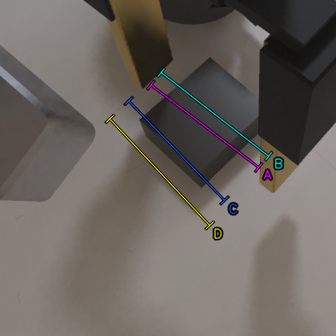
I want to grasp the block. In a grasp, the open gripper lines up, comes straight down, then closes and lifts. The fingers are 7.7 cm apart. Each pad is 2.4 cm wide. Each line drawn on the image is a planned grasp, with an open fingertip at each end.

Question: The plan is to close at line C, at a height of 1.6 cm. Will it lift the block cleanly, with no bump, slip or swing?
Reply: Yes.
